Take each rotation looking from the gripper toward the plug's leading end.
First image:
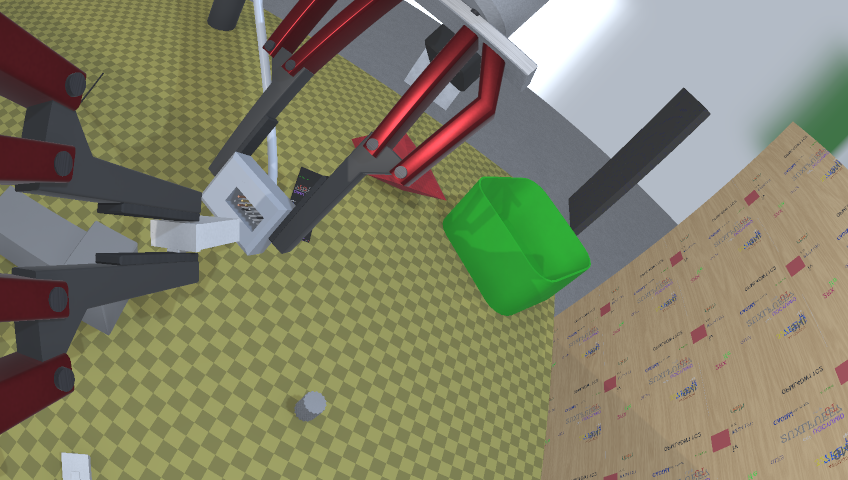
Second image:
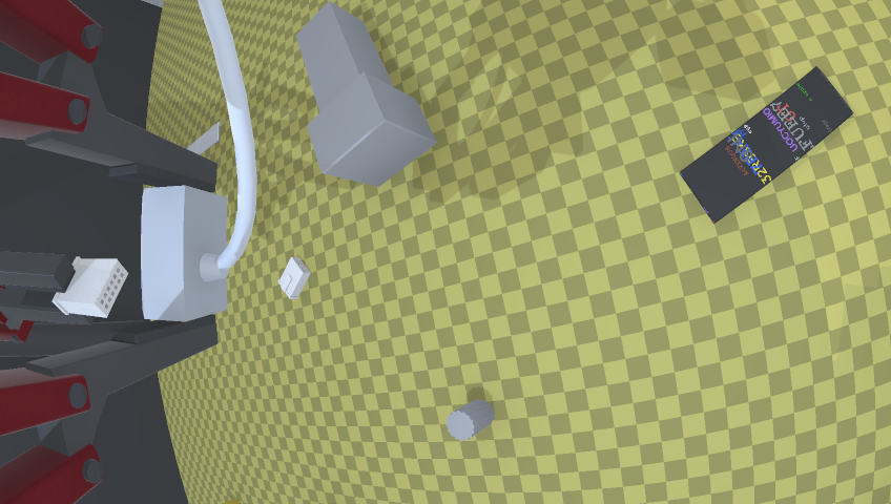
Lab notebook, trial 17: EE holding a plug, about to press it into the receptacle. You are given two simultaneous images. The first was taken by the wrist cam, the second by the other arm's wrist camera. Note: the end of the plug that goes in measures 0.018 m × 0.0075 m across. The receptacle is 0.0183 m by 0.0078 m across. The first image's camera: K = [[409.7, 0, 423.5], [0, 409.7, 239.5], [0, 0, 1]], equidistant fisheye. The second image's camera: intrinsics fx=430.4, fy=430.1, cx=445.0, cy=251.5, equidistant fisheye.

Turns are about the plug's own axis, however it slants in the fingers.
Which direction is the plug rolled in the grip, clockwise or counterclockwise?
Clockwise
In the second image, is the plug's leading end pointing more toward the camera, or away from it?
Toward
